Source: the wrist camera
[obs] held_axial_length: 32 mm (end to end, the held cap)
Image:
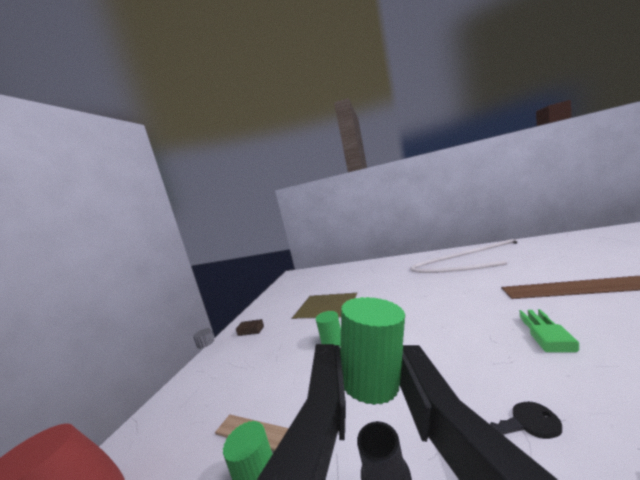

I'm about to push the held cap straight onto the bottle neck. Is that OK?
Not yet. Swing the held cap's top 13.2° left, pivoting on its leading end. Shift the held cap 1.7 mm left and 0.8 mm towards the camera. Then guide it straight on.
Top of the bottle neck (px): (377, 439)
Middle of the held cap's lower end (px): (368, 380)
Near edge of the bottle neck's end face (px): (382, 461)
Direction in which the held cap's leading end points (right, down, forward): [-0.01, 0.98, 0.19]
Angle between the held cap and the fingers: 90.0°
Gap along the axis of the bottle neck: 28.9 mm
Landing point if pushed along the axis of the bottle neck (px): (381, 437)
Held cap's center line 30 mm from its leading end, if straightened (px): (354, 315)
